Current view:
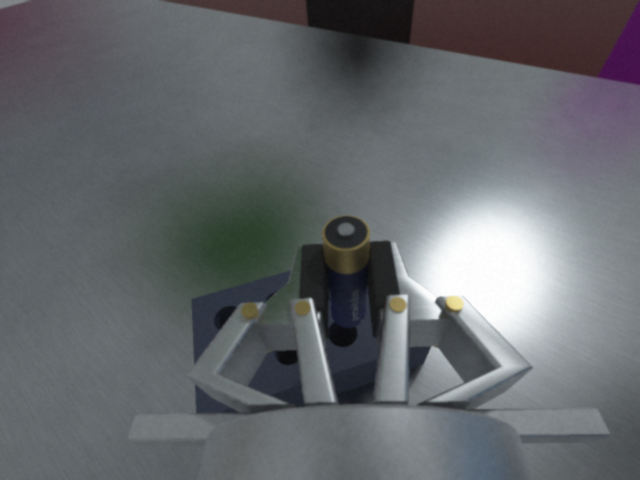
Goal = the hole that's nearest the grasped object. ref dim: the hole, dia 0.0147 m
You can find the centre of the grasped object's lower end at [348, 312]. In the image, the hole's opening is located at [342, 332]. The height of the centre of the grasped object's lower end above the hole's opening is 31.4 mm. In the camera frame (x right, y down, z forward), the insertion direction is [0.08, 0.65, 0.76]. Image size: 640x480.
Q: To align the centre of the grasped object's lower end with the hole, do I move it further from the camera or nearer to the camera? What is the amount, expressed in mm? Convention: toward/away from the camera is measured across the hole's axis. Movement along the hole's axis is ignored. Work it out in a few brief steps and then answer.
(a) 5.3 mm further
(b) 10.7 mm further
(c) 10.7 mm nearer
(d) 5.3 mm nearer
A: Lower end at [348, 312], hole at [342, 332]
Gap along the axis ≈ 31.4 mm
Pushed straight in, it lands at [349, 343]
Its miss has a component of 10.3 px nearer to the camera
Scale that way ≈ 1.94 px/mm
Offset = 10.3 / 1.94 = 5.3 mm
Final answer: a

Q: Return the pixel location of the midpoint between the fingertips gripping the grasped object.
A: [346, 261]

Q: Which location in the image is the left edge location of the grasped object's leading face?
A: [331, 312]

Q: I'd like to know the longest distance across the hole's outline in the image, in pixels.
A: 30

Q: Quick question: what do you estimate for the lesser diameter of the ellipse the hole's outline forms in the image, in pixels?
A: 28

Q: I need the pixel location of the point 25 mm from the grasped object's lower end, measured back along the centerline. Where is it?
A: [347, 278]

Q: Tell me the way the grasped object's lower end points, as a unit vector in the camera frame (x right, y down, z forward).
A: [0.08, 0.65, 0.76]

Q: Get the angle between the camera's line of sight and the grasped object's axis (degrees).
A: 28

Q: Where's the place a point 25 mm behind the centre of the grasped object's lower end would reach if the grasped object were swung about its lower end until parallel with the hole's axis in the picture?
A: [347, 278]

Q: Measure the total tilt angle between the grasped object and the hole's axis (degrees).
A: 0
